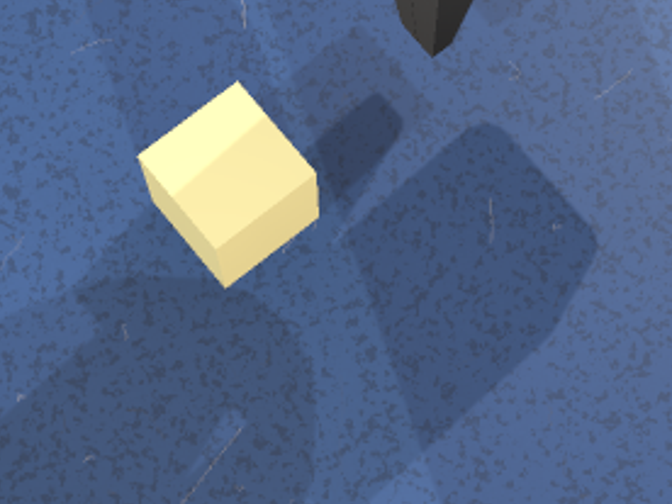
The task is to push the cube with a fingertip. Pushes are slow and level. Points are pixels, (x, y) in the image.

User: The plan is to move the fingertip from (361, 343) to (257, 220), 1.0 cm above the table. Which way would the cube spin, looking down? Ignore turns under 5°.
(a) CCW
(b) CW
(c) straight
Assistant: c
